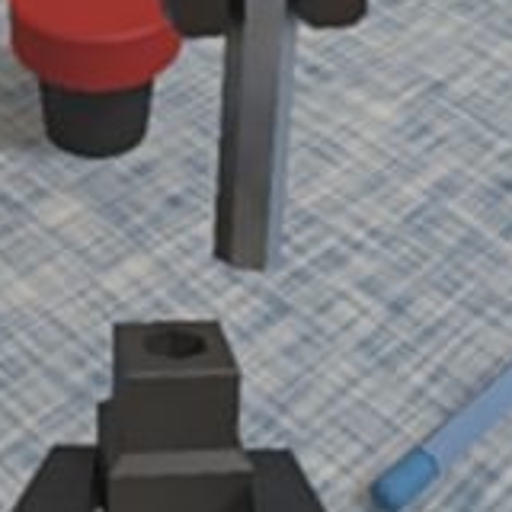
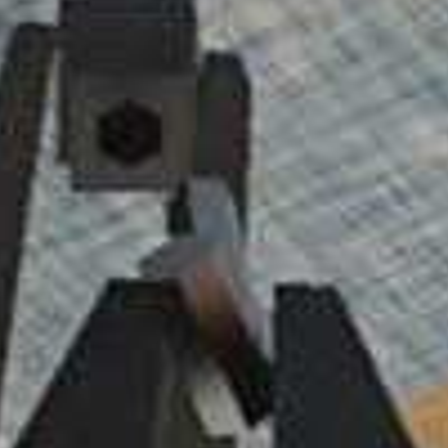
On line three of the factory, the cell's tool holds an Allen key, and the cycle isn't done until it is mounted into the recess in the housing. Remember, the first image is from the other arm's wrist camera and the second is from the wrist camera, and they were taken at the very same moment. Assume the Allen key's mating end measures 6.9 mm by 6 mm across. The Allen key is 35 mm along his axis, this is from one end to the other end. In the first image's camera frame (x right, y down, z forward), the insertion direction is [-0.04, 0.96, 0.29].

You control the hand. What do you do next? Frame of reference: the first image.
Turn the Allen key 22.6° clockwise, as seen from its tail end. Move the Allen key 6.9 mm left and 1.8 mm away from the camera. Then slide it straight in.
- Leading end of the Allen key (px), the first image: (245, 261)
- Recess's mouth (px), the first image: (174, 344)
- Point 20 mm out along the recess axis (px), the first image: (181, 162)
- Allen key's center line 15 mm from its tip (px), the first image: (255, 117)
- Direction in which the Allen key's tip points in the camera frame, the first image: [-0.05, 0.95, 0.30]
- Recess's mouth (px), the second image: (129, 134)
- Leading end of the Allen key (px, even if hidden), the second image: (199, 205)
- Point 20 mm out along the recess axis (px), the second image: (134, 217)
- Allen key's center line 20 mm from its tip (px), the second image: (216, 304)
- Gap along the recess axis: 10.5 mm
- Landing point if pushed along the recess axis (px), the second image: (192, 163)
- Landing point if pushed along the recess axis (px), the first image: (240, 355)
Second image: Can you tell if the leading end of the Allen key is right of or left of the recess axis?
Right
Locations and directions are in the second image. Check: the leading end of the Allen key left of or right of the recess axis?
Right
